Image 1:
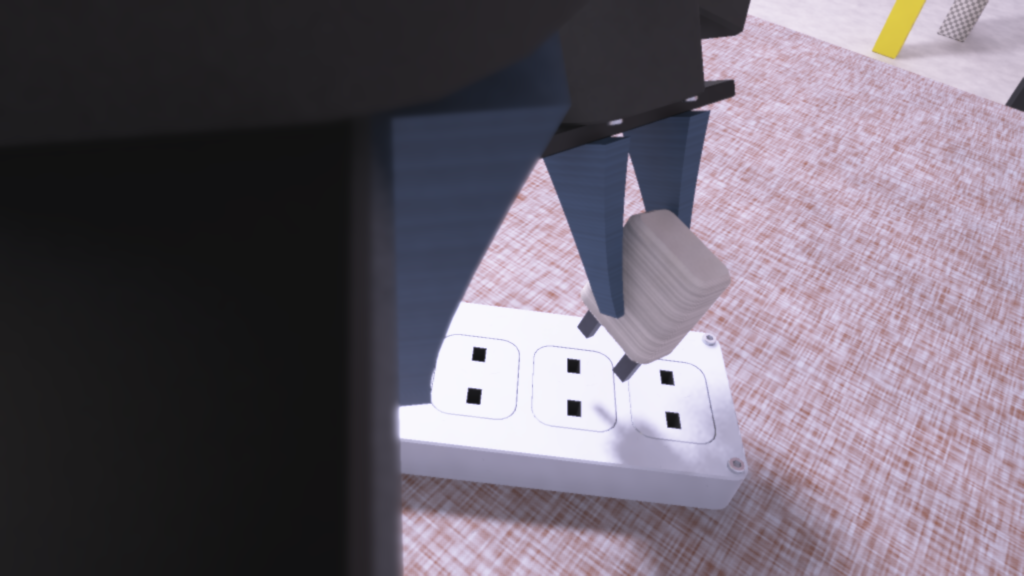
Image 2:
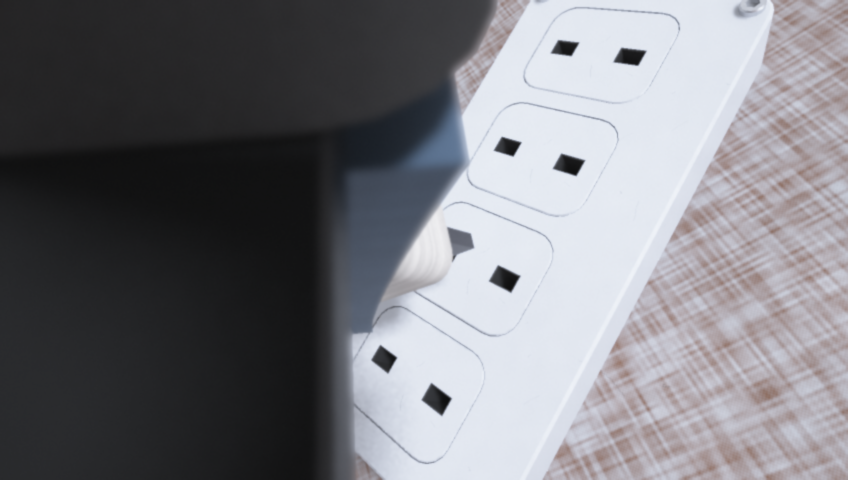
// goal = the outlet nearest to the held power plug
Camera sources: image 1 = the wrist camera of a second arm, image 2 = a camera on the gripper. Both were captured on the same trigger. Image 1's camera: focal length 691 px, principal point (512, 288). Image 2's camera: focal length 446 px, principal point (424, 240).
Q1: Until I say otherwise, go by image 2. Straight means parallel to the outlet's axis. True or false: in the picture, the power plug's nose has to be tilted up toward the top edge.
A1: False
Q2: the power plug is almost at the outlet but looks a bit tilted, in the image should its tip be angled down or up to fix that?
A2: its tip should be angled down.
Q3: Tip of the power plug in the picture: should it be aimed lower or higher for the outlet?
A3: lower
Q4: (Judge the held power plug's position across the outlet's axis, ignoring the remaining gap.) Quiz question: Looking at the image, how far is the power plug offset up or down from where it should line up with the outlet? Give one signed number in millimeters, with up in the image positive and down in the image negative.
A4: -5.1 mm
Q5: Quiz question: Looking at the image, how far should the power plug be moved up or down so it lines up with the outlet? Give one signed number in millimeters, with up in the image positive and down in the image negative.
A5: +5.1 mm
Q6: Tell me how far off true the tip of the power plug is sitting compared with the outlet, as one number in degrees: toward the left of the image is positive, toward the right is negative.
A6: -9°
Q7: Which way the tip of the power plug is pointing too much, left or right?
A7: It points too much to the right.
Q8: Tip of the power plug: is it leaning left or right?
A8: Right.
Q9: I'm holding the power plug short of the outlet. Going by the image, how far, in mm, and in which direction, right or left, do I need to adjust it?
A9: 4.6 mm, right
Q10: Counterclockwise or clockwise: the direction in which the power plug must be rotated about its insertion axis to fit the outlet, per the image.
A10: clockwise
